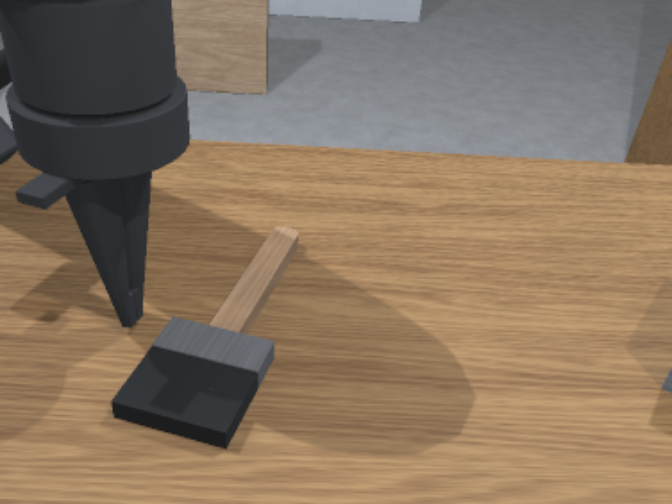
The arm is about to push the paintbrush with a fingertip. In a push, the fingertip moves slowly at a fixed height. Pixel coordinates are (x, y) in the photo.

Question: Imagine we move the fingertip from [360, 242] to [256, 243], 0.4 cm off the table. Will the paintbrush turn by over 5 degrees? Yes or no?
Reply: Yes
